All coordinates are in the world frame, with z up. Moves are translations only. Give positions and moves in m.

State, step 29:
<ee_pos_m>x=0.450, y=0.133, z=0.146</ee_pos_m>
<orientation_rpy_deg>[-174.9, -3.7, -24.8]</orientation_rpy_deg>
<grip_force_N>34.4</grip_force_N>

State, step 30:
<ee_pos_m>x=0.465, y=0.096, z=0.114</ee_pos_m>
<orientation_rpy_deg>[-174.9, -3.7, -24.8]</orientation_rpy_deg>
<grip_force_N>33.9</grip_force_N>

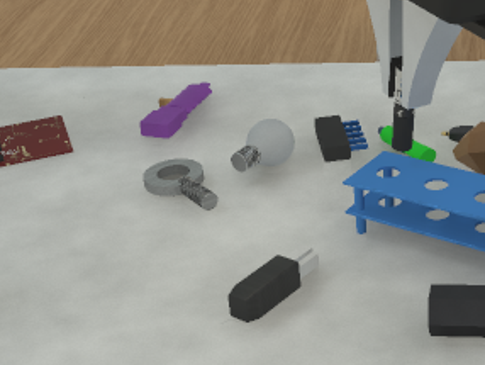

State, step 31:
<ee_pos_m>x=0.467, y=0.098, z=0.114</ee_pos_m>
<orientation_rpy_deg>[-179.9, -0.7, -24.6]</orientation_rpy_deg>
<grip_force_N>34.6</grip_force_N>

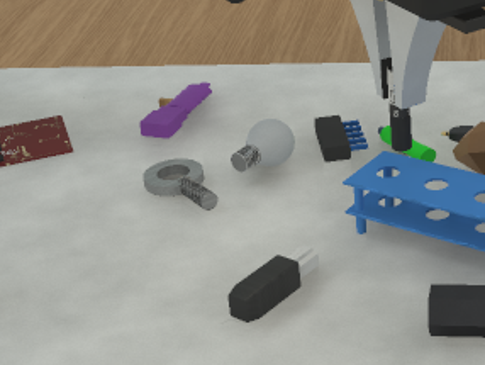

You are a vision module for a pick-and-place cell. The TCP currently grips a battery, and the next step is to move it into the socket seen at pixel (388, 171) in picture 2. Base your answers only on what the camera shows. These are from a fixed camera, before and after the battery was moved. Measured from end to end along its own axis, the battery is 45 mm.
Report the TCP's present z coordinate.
0.114 m
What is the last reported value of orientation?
[-179.9, -0.7, -24.6]
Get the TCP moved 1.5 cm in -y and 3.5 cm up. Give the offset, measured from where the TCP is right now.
x=0.000, y=-0.015, z=0.035
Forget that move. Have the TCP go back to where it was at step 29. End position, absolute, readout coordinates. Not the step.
x=0.450, y=0.133, z=0.146
